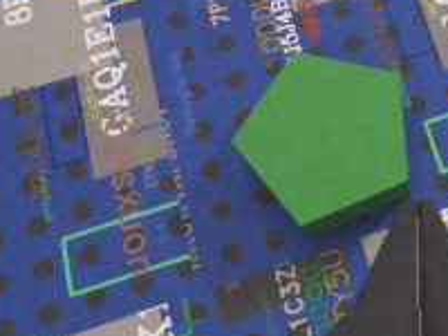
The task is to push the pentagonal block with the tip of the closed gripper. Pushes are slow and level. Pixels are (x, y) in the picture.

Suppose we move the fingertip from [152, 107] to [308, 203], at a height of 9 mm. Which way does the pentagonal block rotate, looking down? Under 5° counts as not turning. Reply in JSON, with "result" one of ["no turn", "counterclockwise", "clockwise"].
{"result": "counterclockwise"}
